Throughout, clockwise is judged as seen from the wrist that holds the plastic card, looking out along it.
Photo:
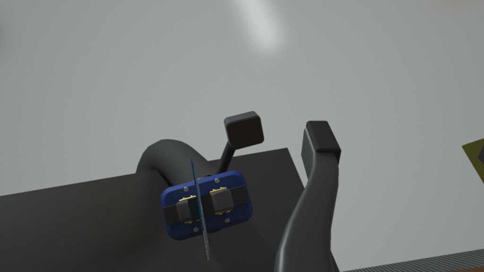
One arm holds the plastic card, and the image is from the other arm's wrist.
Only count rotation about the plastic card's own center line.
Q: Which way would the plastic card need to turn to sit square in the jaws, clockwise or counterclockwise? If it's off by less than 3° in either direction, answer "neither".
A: clockwise

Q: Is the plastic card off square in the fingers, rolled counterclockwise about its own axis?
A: yes
